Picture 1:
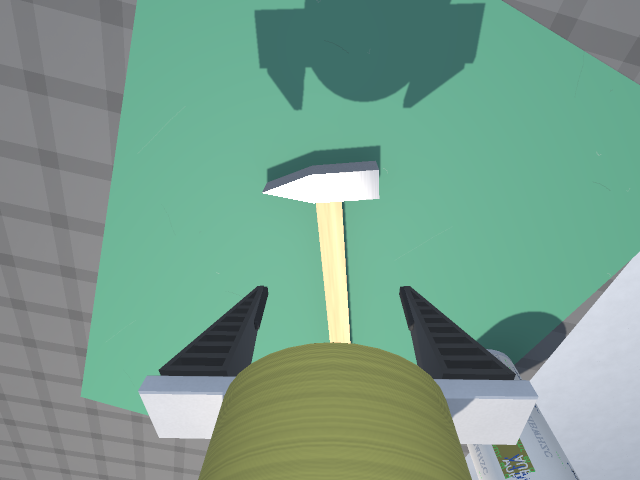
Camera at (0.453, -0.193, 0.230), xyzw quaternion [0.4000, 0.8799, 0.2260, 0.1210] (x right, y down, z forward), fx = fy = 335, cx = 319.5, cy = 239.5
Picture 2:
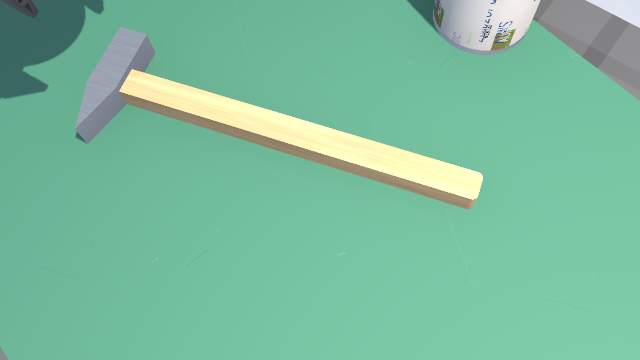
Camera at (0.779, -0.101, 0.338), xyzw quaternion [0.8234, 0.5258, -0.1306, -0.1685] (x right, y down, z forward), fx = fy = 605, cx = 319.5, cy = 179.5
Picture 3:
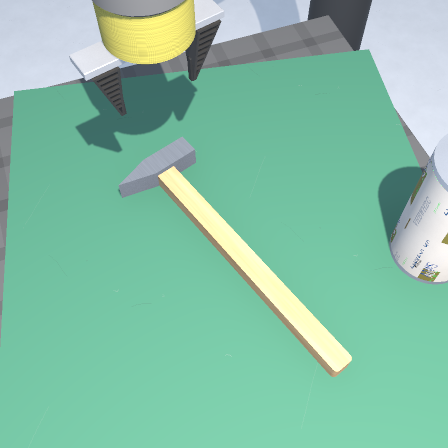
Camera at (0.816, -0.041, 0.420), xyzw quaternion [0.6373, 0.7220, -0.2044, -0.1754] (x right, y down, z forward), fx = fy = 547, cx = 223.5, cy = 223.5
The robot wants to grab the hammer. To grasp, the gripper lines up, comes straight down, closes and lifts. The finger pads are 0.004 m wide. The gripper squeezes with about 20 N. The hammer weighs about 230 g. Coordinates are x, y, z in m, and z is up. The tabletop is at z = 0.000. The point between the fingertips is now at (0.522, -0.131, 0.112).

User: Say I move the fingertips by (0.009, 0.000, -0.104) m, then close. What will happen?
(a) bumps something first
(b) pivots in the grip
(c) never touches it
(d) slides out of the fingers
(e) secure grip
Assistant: e

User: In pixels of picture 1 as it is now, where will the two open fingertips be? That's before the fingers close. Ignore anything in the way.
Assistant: (284, 207) and (364, 207)

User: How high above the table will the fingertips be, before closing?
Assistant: 0.008 m
